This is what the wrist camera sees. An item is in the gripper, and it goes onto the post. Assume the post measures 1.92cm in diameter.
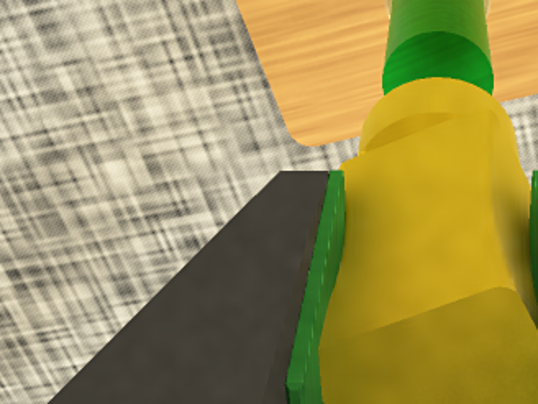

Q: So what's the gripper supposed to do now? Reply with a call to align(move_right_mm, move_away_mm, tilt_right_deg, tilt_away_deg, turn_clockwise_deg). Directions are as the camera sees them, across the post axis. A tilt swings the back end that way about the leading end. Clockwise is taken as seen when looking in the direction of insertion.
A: align(0.0, 0.0, 0, 0, 0)
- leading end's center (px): [438, 146]
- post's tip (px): [438, 82]
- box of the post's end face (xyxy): [382, 31, 493, 131]
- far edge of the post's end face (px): [438, 131]
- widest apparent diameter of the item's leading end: 156 px
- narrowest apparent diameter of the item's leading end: 134 px
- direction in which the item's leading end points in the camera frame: [0.00, -0.45, 0.89]
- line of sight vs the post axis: 26.4 deg
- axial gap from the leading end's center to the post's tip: 21.4 mm
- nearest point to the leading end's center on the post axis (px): [438, 146]
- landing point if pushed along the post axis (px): [438, 82]
